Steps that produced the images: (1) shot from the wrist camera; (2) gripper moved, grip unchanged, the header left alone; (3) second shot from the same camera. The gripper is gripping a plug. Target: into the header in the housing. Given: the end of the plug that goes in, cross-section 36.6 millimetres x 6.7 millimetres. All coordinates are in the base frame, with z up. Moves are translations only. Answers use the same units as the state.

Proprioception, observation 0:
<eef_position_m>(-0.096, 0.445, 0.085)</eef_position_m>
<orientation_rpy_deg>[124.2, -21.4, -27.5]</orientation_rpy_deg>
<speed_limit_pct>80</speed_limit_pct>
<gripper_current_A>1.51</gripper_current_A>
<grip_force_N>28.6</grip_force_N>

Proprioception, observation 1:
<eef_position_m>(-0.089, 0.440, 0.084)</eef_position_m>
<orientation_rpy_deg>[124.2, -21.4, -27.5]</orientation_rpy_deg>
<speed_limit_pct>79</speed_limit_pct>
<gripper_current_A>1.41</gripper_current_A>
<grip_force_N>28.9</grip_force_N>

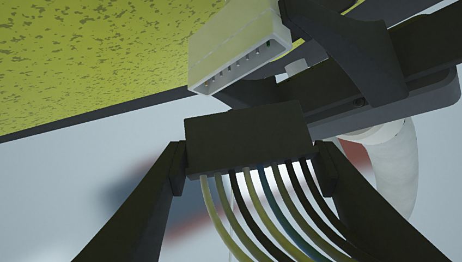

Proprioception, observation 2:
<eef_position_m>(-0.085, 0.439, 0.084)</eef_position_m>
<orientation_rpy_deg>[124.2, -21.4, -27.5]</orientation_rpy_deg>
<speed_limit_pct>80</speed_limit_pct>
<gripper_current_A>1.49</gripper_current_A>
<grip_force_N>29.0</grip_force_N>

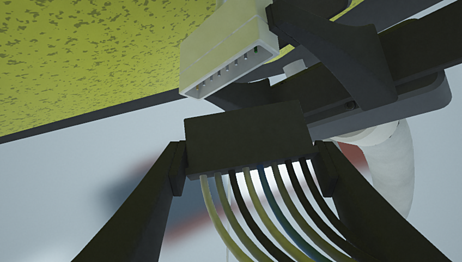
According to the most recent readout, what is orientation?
[124.2, -21.4, -27.5]

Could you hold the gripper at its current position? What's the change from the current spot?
(0.000, 0.000, 0.000)
